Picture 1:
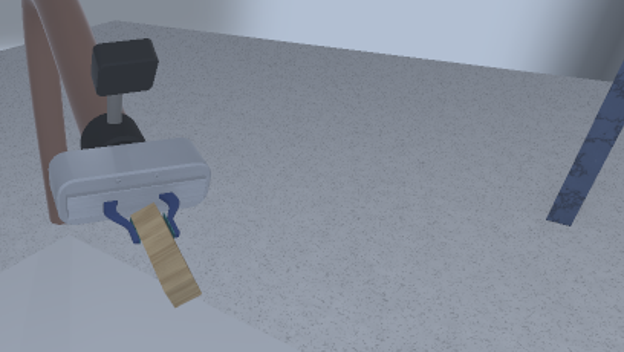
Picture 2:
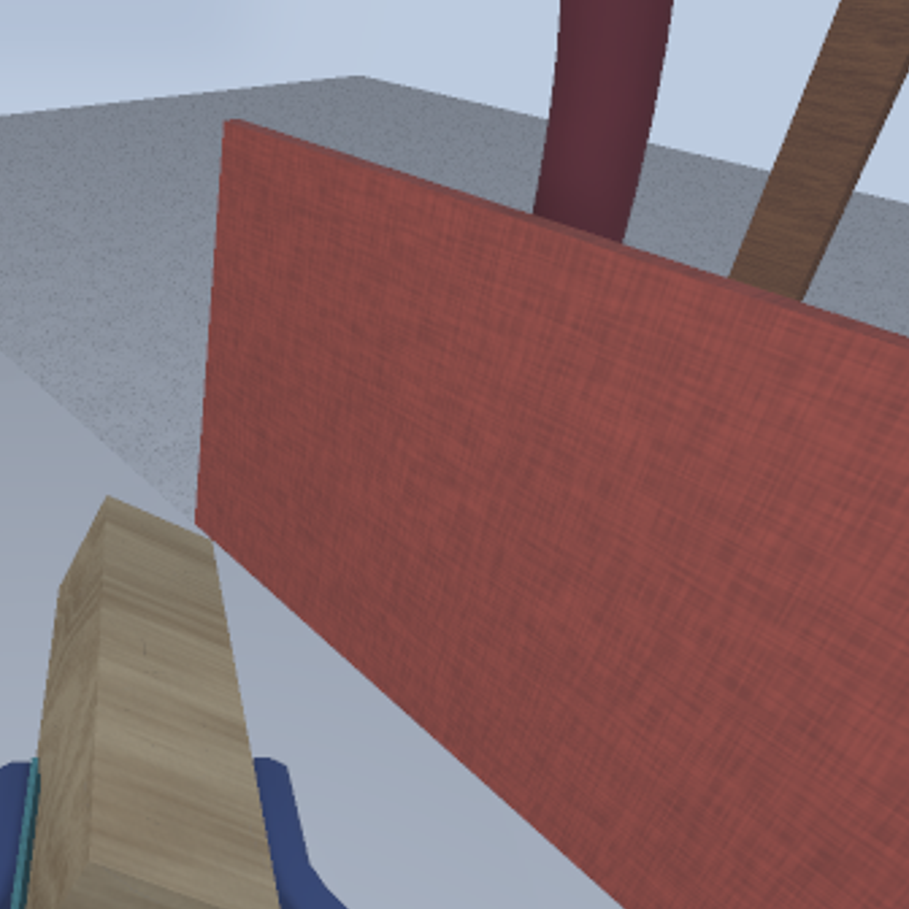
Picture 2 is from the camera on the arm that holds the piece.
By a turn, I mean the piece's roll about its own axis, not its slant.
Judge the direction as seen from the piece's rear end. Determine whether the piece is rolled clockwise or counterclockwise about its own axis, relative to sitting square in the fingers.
clockwise
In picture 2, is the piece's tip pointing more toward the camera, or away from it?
away
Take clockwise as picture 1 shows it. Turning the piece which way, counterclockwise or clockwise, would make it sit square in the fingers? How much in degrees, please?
clockwise, 27°
